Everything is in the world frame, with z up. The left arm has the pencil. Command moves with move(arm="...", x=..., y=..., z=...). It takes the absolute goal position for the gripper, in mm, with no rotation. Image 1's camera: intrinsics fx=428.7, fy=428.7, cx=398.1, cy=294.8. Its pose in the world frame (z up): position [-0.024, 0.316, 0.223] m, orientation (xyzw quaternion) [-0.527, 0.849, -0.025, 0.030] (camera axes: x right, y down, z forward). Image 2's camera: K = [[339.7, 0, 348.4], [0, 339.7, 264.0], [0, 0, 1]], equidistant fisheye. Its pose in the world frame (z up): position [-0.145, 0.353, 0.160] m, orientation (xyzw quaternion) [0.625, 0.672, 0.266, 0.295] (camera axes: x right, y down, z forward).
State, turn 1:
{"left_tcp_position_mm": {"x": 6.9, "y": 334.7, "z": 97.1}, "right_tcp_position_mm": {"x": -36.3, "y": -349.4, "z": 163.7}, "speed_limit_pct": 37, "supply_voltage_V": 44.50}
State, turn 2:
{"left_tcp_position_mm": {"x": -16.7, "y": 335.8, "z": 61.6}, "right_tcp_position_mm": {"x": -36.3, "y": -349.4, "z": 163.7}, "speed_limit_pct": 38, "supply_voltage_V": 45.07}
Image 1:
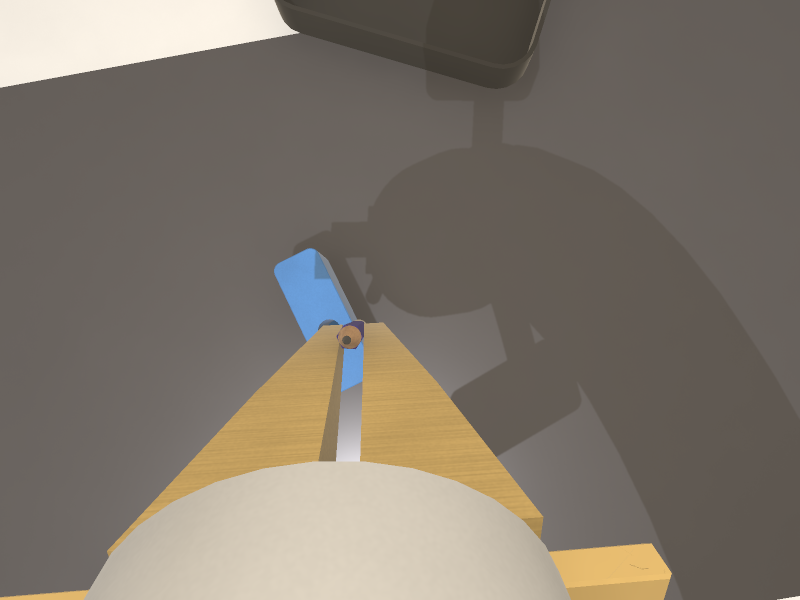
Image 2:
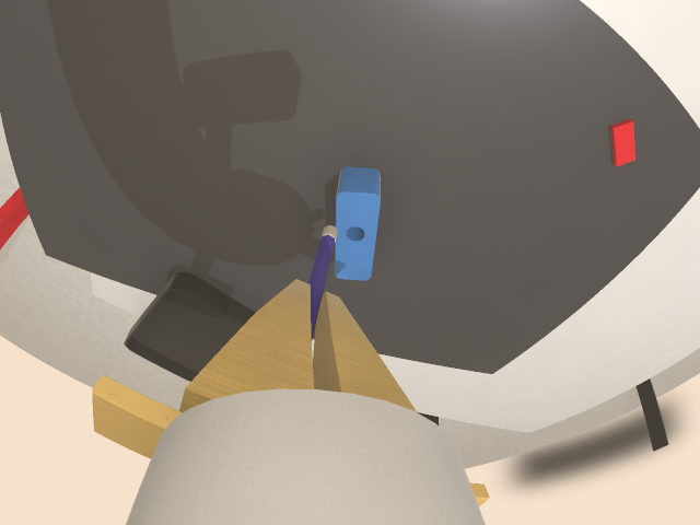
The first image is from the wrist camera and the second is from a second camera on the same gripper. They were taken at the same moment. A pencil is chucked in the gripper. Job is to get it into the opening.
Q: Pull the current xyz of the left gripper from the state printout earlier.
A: {"x": -16.7, "y": 335.8, "z": 61.6}
